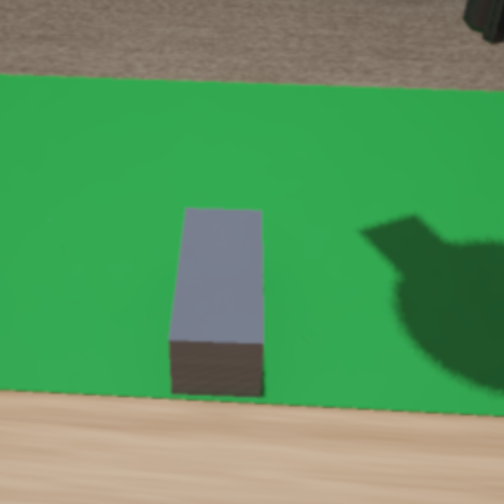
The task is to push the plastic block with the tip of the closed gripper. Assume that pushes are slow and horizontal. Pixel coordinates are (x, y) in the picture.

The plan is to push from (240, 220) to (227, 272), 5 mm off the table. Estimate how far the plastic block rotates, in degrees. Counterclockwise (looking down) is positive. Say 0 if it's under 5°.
0
